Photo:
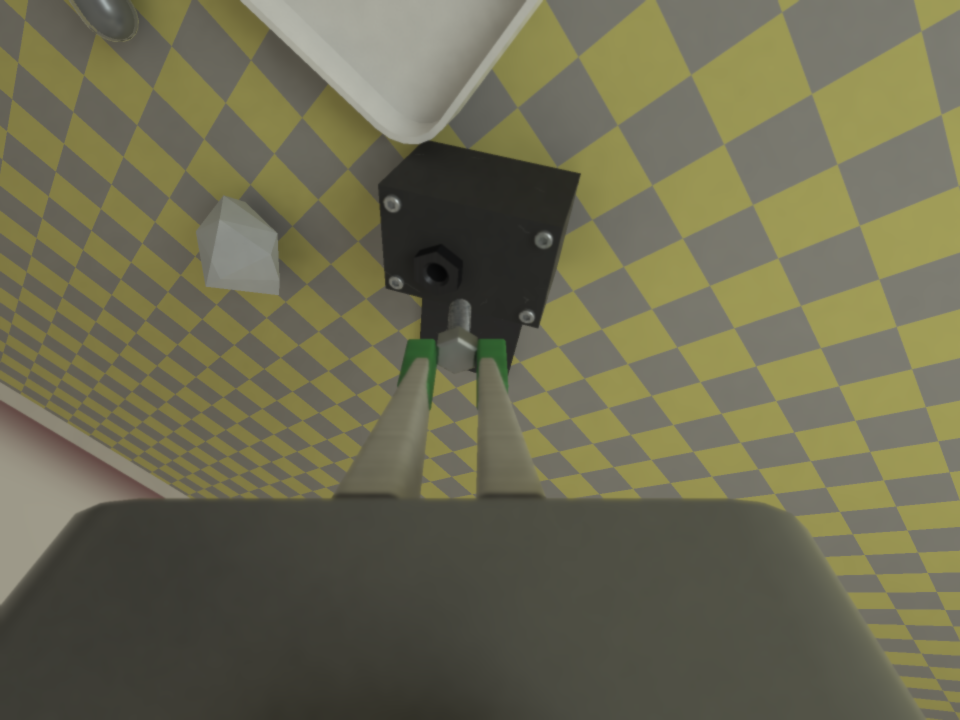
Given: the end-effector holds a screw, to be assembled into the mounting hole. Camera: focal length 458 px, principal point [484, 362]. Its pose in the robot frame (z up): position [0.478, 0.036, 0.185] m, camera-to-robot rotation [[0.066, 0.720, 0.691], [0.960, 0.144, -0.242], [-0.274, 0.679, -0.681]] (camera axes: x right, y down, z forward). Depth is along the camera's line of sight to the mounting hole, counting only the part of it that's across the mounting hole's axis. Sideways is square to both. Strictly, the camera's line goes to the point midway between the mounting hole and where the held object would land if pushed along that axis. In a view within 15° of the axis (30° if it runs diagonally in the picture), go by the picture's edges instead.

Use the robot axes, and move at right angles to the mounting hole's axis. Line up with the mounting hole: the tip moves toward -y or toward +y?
-y

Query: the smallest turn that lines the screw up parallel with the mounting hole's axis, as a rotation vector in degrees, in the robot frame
[16, 6, 0]

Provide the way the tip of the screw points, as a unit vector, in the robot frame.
[0.11, -0.28, -0.95]

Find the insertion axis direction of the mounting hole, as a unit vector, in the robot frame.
[0.00, 0.00, -1.00]

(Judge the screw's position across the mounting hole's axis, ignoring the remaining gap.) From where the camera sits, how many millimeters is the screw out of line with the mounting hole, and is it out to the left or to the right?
13.9 mm, to the right

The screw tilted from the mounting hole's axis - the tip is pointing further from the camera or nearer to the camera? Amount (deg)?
14° further

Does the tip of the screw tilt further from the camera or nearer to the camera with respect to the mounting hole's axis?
Further

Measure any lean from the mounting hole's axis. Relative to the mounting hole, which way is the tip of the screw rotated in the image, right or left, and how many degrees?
Left, 11 degrees
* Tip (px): [460, 308]
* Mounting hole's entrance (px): [435, 274]
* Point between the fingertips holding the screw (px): [456, 352]
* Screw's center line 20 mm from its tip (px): [457, 339]
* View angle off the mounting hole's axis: 40°
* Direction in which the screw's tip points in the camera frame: [0.00, -0.61, 0.79]
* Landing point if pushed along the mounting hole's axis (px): [468, 291]
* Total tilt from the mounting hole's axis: 18°
